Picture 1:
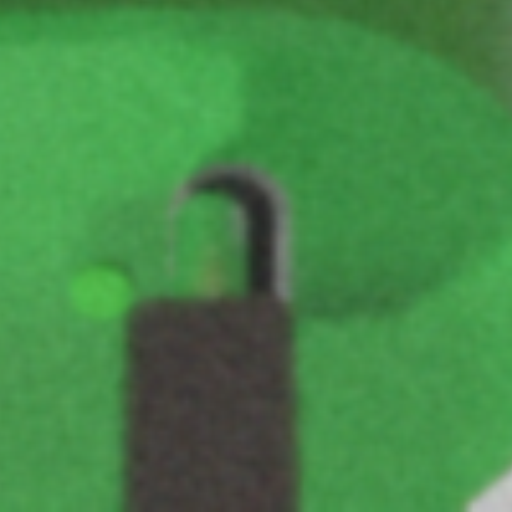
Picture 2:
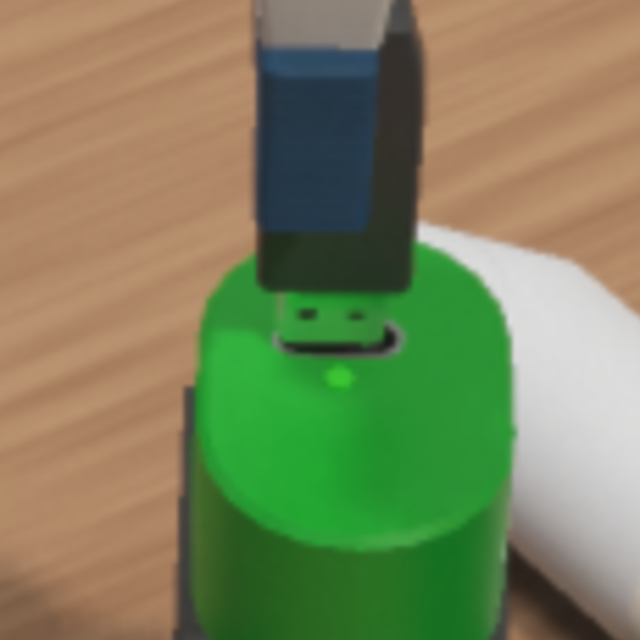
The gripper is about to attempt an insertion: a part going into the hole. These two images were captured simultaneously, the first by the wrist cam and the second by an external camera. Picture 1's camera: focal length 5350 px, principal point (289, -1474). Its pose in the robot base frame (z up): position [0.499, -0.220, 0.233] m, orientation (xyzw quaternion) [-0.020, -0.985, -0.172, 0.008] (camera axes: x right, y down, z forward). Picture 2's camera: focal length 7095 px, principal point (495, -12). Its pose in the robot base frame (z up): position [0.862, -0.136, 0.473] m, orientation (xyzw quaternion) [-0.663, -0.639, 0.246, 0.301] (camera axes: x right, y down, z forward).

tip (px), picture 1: (208, 292)
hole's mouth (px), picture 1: (230, 283)
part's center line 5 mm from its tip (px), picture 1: (209, 391)
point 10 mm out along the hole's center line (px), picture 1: (233, 485)
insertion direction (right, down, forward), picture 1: [-0.02, -0.34, 0.94]
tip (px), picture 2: (329, 332)
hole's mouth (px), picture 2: (337, 337)
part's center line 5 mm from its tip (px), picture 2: (332, 287)
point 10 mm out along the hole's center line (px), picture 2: (343, 246)
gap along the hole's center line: 1 mm
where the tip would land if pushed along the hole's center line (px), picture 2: (328, 344)
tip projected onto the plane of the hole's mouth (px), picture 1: (208, 267)
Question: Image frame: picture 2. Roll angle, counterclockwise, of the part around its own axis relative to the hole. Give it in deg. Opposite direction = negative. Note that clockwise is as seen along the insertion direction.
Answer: 0
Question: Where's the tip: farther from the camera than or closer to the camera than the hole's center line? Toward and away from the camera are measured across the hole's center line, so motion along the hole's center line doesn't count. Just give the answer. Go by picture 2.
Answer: closer
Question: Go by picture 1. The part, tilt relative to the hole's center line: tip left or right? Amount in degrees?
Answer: 0 degrees
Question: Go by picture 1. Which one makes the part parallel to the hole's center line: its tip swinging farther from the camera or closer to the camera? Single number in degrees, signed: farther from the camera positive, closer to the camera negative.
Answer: 0
